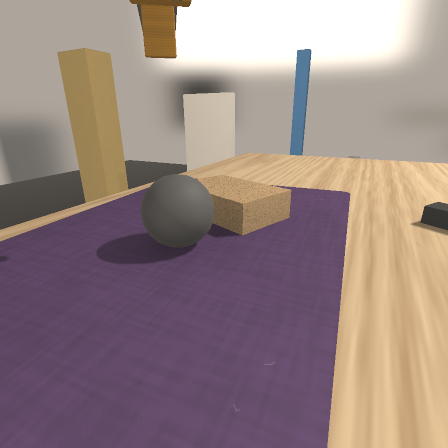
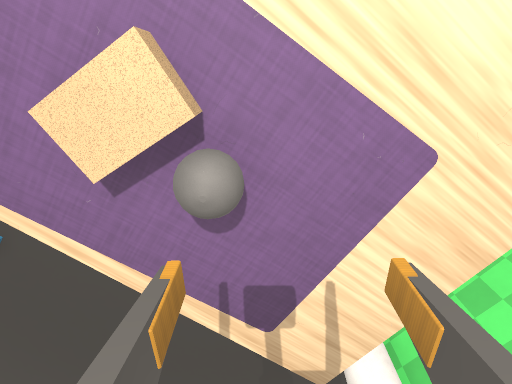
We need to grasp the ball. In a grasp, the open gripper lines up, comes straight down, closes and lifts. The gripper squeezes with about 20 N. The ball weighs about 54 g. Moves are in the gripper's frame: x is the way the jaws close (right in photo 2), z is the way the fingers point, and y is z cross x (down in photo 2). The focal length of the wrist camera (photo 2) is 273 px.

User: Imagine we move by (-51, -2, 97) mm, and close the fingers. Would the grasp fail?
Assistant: No.

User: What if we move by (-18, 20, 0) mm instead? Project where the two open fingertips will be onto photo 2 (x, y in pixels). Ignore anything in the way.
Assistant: (151, 309) and (341, 308)

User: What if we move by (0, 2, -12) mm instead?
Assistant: (176, 299) and (397, 297)
